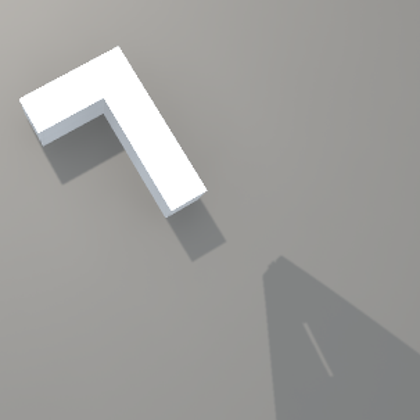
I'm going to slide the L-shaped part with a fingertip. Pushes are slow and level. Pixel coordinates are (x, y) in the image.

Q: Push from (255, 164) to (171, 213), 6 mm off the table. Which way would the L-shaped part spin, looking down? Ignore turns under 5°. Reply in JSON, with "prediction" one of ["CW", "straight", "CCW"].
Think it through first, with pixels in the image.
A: In the image, it goes mostly left.
The center of mass is at (118, 125).
The push's line passes below the center of mass.
Pushing left, below the center of mass, turns it clockwise.
Answer: {"prediction": "CW"}
